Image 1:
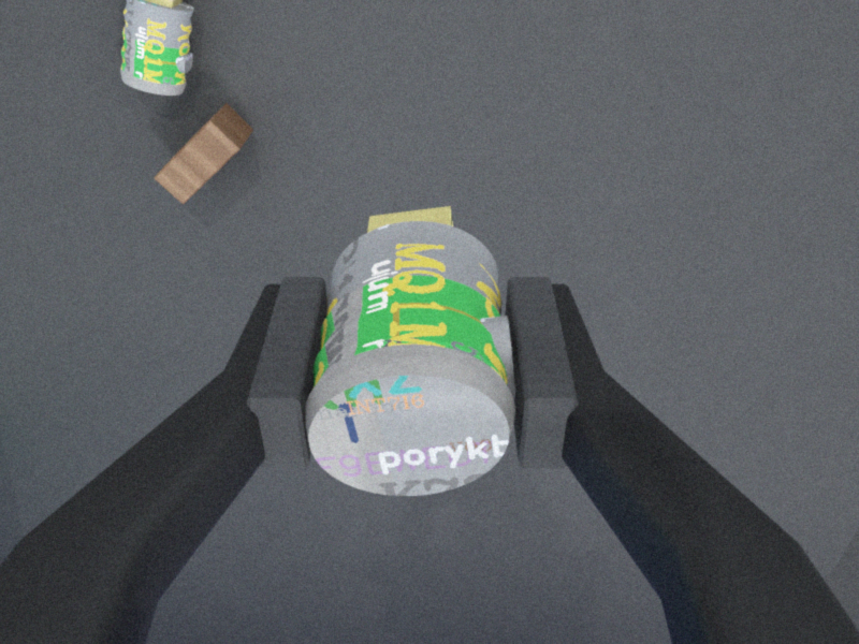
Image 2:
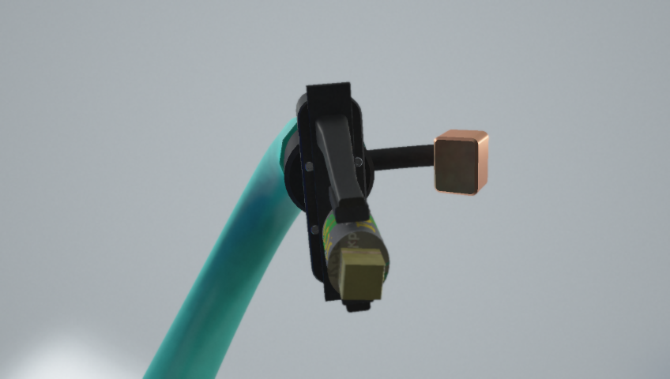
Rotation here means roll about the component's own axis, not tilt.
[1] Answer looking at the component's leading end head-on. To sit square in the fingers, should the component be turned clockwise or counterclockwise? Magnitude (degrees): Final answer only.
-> counterclockwise, 8°
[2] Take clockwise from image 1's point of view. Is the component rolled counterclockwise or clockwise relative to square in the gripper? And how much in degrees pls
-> counterclockwise, 8°
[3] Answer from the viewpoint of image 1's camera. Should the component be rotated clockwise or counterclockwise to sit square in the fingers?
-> clockwise
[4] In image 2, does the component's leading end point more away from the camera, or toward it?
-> toward
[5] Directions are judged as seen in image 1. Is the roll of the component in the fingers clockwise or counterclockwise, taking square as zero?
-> counterclockwise
